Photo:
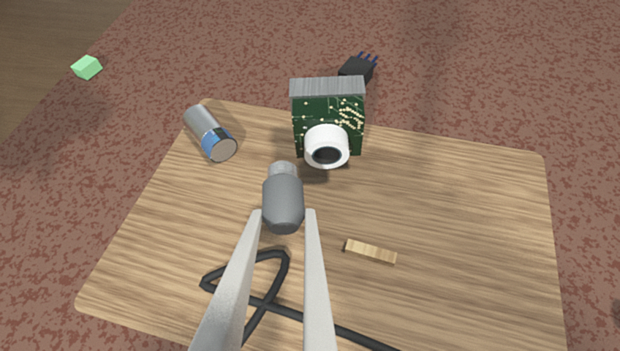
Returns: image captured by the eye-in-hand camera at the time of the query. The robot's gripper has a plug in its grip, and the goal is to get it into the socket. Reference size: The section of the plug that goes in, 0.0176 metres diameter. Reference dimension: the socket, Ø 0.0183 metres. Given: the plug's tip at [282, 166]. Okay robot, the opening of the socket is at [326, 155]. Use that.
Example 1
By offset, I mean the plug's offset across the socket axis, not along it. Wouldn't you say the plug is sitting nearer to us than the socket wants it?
Yes
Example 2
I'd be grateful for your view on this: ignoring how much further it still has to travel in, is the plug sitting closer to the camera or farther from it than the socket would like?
closer
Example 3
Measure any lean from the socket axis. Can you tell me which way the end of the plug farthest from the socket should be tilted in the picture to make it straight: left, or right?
Left
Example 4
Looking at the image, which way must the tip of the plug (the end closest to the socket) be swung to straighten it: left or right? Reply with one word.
right
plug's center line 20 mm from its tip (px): [282, 194]
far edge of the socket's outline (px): [326, 163]
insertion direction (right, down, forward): [-0.01, -0.82, 0.57]
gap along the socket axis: 23 mm
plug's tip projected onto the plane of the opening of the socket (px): [283, 137]
